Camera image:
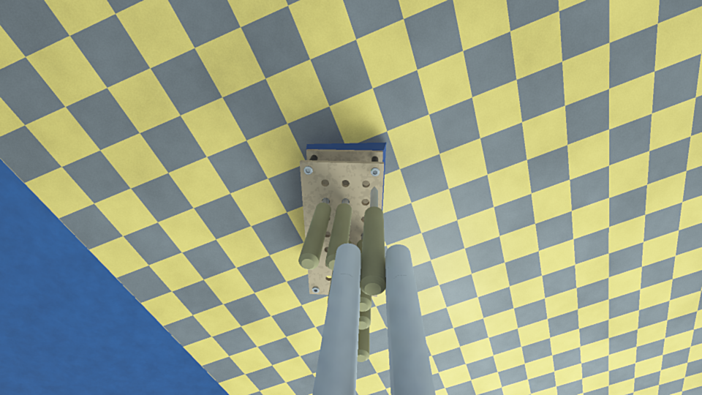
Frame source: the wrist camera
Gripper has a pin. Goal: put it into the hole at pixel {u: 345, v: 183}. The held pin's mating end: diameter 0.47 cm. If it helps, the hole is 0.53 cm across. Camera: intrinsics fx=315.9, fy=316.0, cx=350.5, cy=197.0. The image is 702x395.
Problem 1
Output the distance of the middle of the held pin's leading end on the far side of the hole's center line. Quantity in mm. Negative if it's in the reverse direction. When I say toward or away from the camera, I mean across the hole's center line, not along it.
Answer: -2.9
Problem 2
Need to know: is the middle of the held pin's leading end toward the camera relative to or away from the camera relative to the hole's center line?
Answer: Toward
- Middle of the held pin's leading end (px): [374, 186]
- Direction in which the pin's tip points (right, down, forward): [0.07, -0.46, 0.89]
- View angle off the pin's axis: 25°
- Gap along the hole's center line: 7.7 mm
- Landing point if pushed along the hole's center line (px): [374, 182]
